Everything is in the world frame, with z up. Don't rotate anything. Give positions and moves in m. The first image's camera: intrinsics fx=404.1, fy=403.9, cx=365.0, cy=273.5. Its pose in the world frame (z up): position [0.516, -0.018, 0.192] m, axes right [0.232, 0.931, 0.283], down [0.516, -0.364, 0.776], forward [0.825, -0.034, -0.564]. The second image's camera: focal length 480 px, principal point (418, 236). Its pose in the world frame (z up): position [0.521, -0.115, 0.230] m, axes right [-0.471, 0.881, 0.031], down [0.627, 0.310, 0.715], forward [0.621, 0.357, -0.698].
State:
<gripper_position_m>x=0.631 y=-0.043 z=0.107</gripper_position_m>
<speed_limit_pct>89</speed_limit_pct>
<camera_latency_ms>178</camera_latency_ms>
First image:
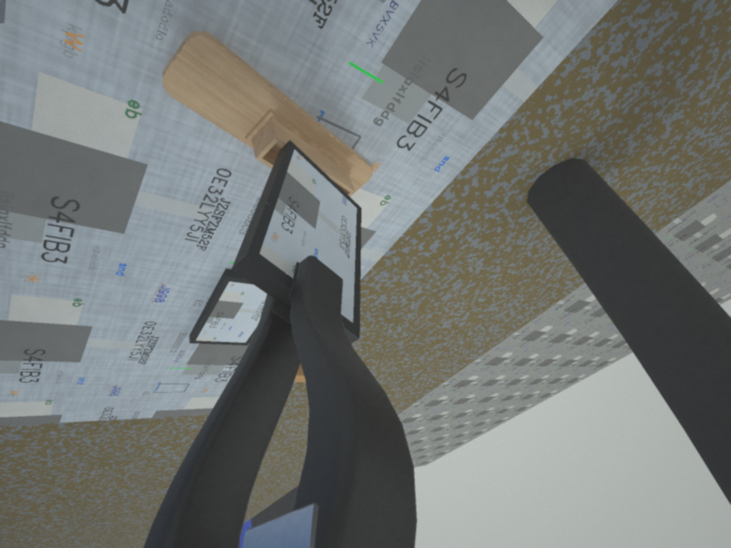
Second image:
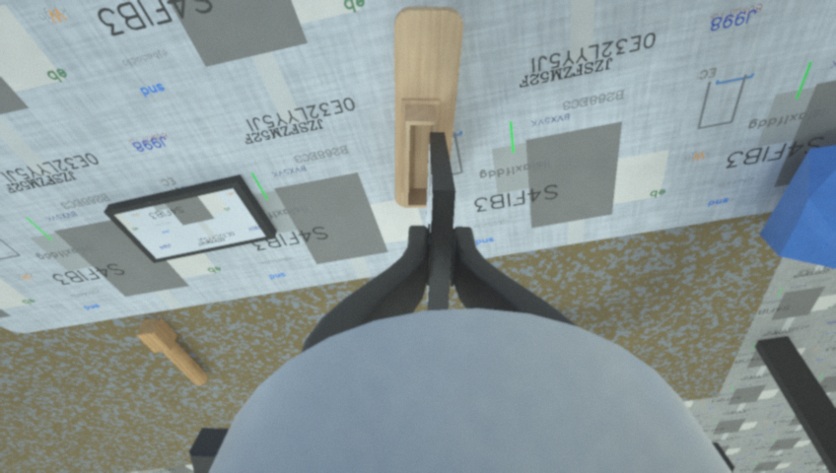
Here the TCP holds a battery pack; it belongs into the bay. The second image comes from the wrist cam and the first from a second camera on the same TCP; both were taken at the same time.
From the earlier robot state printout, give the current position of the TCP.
x=0.631 y=-0.043 z=0.107
